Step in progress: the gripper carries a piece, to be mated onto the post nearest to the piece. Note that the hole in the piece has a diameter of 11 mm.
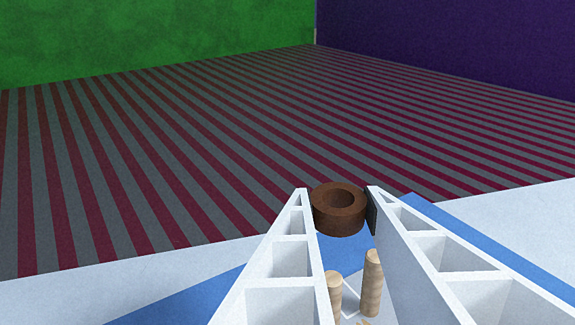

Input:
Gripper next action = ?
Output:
Swing the piece's top 2.7 degrees away from the viewer, pivoting on its lower end. Move the piece 1 mm to the left and 5 mm away from the viewer. Then push it straight on.
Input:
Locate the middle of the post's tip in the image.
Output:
(331, 277)
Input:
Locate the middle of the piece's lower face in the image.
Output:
(336, 219)
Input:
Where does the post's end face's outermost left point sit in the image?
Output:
(322, 276)
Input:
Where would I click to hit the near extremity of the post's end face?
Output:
(331, 284)
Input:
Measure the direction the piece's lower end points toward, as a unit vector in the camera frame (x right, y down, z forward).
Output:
[0.02, 0.86, 0.51]
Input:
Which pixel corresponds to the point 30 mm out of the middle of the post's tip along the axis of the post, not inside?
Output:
(334, 218)
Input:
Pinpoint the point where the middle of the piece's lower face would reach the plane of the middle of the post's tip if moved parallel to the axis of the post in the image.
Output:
(333, 286)
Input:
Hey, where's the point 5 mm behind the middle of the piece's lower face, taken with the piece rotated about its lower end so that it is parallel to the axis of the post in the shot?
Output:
(337, 207)
